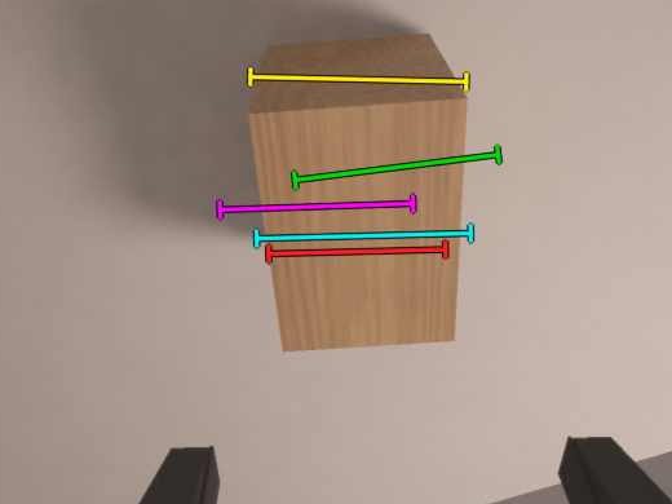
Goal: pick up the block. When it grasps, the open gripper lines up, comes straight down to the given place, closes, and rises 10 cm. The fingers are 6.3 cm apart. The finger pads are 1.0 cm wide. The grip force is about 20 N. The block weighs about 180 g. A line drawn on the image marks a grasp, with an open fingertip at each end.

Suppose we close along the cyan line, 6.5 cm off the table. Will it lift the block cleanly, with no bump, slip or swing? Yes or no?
Yes
